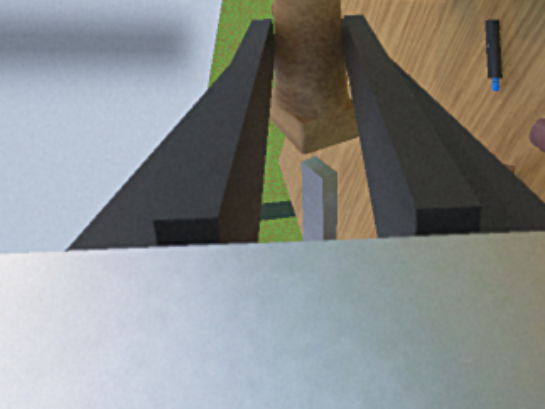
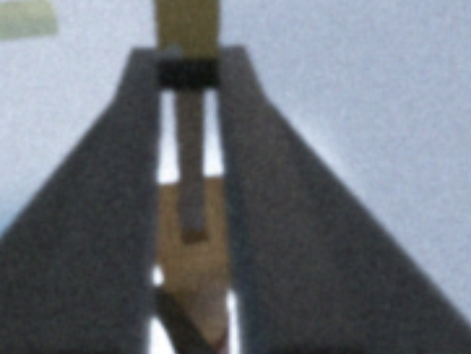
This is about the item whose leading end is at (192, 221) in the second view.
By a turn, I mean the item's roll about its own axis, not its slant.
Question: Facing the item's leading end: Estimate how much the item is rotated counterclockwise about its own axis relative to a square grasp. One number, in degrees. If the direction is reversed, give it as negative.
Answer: -26

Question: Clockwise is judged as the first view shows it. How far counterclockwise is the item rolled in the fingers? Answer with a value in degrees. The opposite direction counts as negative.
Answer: 26

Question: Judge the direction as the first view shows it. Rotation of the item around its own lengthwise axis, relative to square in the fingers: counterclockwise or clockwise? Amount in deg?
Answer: Counterclockwise, 26°

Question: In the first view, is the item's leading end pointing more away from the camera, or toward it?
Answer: Away
